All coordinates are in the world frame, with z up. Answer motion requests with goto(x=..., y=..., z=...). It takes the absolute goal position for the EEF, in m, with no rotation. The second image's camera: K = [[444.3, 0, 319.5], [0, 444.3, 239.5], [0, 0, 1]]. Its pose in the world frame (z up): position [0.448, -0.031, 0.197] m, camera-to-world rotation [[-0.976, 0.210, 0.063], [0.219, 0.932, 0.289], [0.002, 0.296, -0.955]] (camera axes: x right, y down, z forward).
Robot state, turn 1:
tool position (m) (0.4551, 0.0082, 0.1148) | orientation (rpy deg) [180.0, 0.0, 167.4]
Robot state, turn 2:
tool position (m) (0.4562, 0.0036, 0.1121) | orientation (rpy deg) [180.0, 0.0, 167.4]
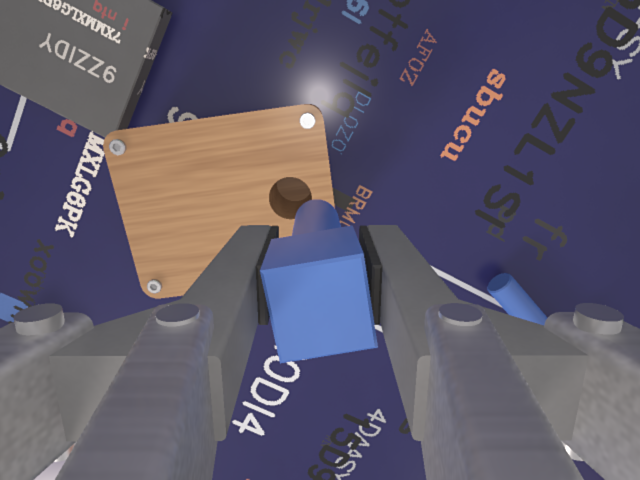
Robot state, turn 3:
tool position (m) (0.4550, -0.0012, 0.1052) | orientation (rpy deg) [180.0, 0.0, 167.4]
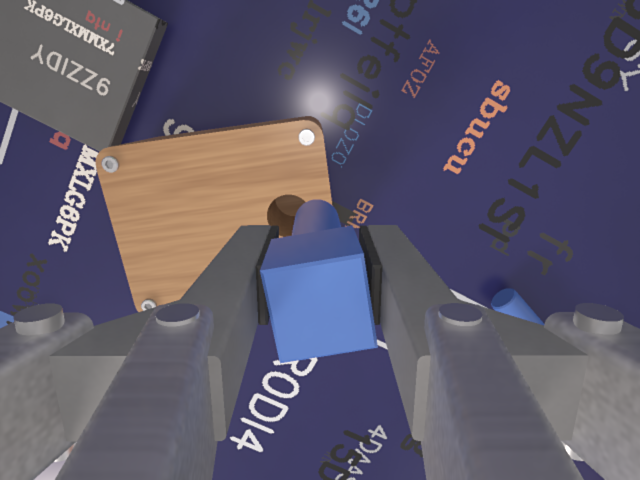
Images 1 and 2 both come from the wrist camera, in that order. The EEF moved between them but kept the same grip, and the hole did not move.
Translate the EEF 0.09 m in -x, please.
goto(x=0.3650, y=-0.0012, z=0.1052)

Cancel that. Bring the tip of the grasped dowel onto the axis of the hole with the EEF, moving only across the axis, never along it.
goto(x=0.4656, y=0.0011, z=0.1052)
